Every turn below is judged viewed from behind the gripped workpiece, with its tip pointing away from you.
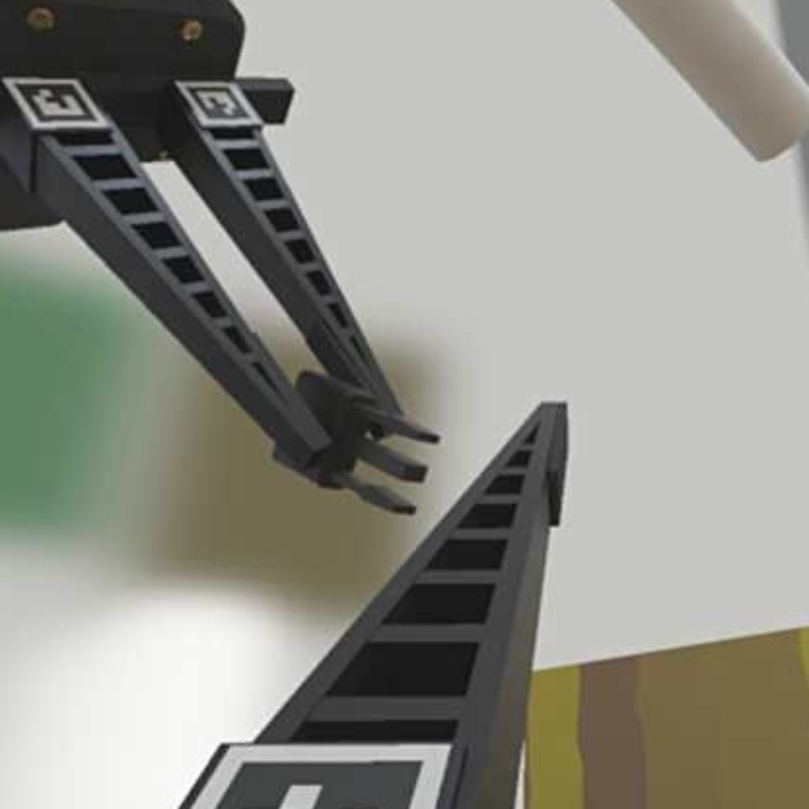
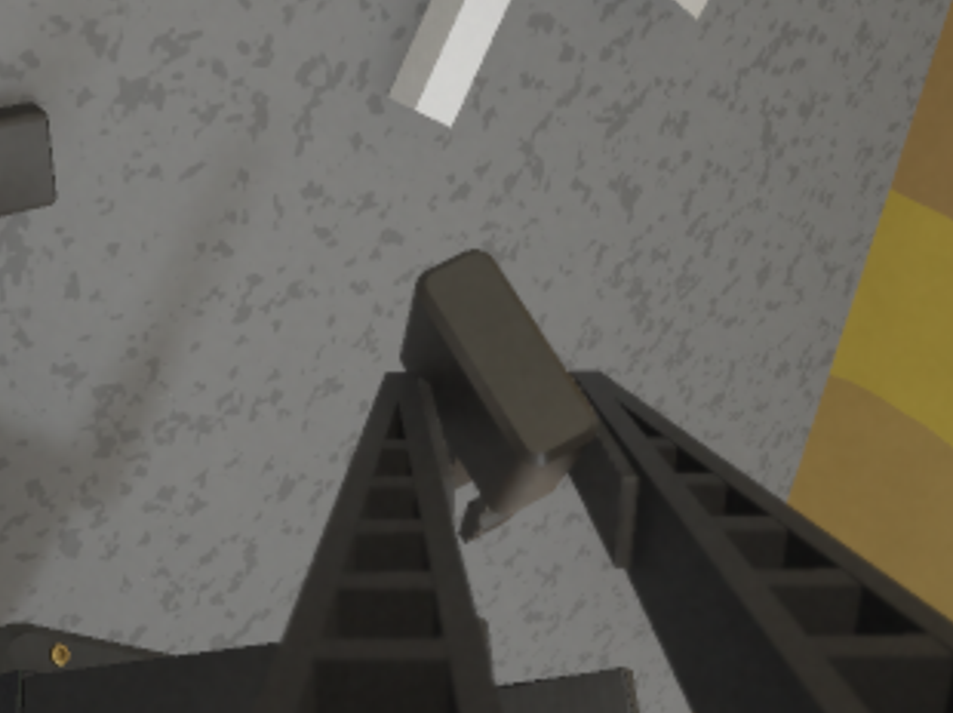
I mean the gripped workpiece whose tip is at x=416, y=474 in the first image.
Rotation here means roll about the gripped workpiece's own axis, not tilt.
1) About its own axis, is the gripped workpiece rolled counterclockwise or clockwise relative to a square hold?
counterclockwise
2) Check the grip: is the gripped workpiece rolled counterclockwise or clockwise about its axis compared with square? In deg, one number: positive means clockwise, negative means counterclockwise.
-28
